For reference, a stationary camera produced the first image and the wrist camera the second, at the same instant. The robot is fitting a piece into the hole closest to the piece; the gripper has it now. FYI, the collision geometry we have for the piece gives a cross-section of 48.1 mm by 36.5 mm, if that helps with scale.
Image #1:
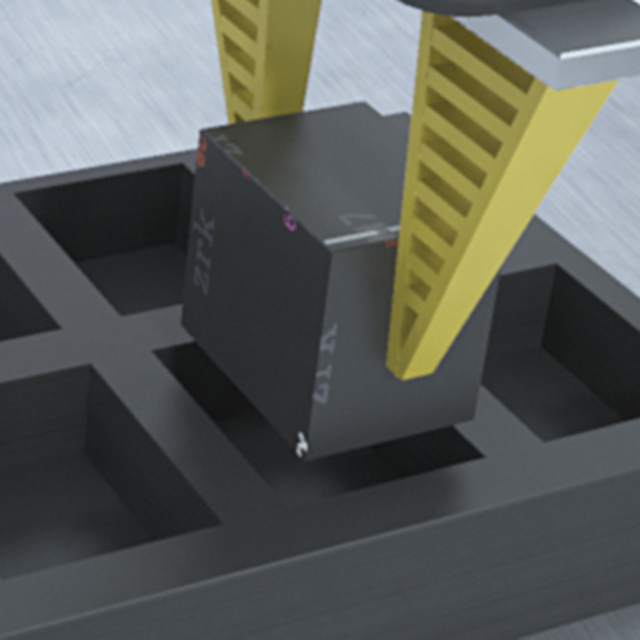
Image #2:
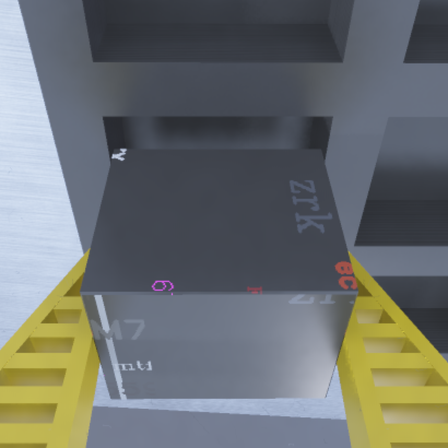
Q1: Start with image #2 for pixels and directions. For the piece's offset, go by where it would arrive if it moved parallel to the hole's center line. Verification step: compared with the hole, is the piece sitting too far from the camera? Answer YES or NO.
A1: YES
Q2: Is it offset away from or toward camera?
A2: Away
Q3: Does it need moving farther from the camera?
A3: No.
